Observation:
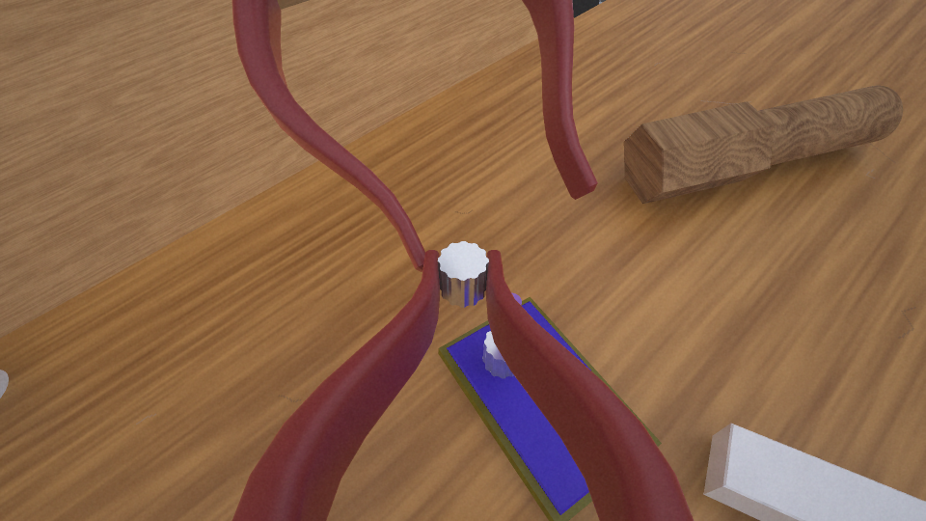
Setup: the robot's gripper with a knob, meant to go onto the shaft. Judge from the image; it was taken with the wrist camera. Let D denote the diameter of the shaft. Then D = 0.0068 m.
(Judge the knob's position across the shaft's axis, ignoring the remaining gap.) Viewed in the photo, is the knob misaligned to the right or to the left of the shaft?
Left

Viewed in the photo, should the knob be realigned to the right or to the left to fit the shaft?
Right

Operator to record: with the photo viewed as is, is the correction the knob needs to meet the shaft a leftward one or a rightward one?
Rightward

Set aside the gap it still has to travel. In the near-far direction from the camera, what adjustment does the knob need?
Move it nearer the camera.

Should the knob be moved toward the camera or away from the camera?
toward the camera

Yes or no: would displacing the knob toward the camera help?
Yes
